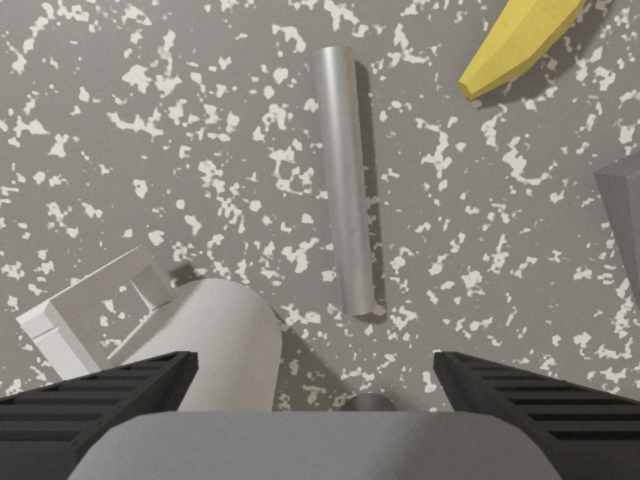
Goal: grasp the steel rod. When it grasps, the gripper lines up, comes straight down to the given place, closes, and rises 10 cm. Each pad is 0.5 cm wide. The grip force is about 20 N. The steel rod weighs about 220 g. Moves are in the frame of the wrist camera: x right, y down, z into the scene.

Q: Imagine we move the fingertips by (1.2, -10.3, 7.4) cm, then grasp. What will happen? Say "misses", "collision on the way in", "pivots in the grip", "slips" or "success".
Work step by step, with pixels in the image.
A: Open fingertips: (277, 75) and (414, 76)
Their height above the table: 0.3 cm
Way in: clear.
The fingers overlap it by 1.4 cm from their tips.
Width at the pads: 1.6 cm
Once gripped, the pads press on it head-on.
Weight: about 220 g
Center of mass: (346, 189), 4.9 cm horizontally from the middle of where it's gripped
The pads can hold that.
Answer: success
